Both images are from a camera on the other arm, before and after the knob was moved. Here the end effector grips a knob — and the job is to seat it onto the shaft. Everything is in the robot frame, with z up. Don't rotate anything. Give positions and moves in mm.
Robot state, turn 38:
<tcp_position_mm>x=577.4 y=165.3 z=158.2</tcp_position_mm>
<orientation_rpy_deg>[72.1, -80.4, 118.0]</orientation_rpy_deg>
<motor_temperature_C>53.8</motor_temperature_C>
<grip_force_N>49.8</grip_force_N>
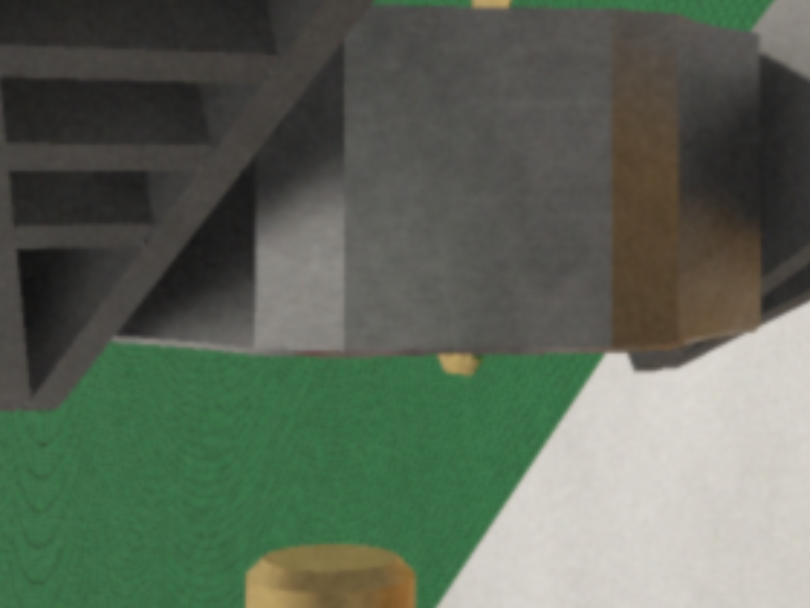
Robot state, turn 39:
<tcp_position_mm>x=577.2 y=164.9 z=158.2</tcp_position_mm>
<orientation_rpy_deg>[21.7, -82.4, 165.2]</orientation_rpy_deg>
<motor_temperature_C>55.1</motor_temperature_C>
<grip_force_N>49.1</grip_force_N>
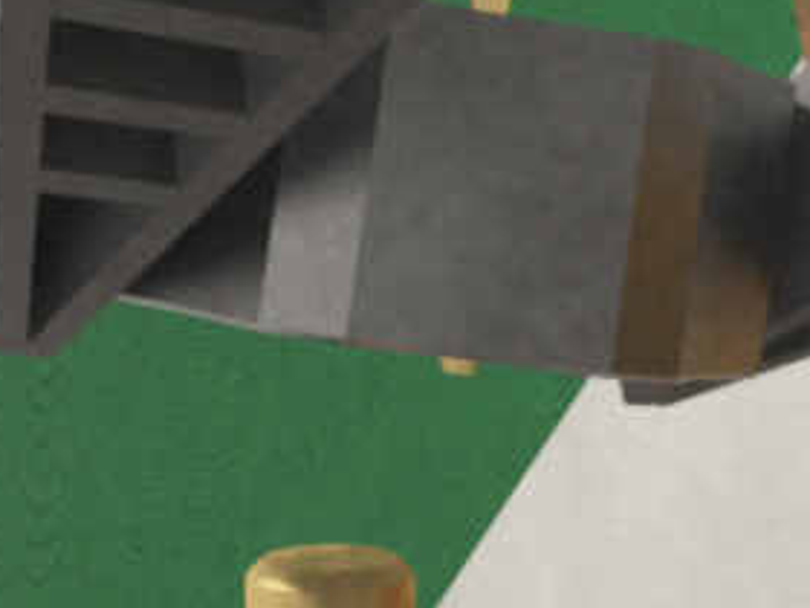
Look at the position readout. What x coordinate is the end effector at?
577.2
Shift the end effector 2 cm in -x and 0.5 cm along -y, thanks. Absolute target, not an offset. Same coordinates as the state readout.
x=557.2 y=159.9 z=158.2
